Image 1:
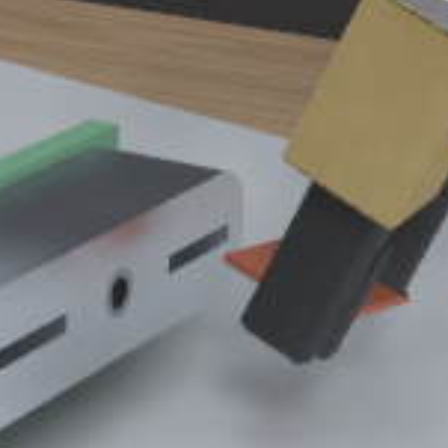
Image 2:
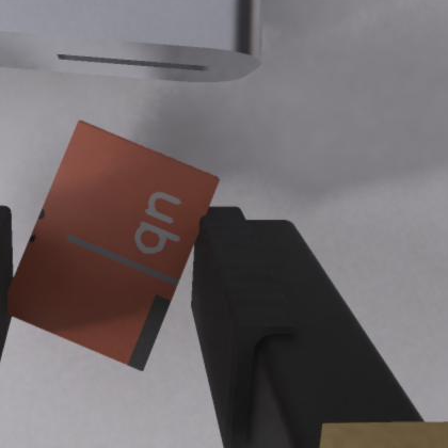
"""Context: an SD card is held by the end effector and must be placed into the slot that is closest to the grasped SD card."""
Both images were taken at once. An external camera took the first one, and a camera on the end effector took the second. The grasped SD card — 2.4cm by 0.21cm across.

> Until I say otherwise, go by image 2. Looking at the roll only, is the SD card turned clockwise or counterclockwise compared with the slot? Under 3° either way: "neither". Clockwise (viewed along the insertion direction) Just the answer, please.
neither

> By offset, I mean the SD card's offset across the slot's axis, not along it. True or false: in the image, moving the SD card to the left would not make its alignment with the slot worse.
True

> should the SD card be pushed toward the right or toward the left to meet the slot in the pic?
toward the left

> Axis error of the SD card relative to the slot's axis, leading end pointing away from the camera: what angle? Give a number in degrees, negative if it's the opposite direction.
-8

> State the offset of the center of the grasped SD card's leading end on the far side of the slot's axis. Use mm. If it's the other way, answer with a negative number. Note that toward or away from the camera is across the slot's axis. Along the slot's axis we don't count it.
-2.0

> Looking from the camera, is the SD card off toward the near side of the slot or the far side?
Near side

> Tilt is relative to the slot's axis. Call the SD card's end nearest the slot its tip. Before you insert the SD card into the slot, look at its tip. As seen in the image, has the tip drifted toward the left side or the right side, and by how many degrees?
The right side, 18 degrees

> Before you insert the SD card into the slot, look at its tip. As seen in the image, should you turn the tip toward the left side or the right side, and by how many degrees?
The left side, 18 degrees
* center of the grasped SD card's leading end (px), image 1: x=264, y=246
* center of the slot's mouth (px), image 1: x=199, y=248
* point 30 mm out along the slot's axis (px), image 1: x=324, y=274
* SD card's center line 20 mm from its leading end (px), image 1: x=329, y=285
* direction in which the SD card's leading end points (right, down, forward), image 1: [-0.69, -0.42, 0.58]
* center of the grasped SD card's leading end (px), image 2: x=148, y=148
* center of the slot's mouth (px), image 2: x=135, y=62
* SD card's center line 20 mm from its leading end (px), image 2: x=100, y=266
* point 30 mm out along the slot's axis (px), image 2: x=121, y=249
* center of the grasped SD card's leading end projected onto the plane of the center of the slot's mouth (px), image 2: x=154, y=61
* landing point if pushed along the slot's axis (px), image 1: x=206, y=234

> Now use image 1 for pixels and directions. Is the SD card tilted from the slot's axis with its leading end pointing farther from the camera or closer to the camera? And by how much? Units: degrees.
14° farther

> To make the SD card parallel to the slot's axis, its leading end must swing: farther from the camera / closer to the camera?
closer
